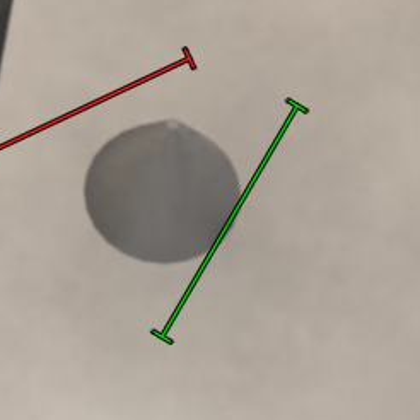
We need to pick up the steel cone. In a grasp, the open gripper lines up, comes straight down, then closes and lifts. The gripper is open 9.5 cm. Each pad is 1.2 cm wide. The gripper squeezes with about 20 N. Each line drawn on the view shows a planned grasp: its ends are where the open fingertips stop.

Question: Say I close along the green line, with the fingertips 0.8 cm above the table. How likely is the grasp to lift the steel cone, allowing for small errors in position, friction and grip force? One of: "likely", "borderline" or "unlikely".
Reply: unlikely
